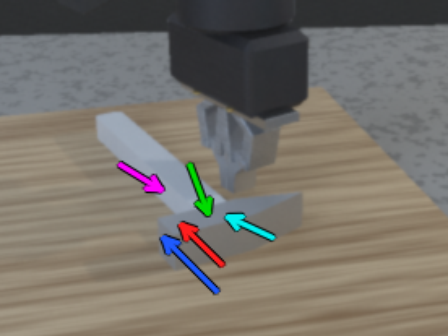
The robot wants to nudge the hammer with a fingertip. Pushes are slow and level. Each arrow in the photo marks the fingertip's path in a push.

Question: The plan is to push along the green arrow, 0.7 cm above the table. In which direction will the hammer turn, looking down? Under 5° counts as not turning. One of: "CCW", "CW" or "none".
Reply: CCW
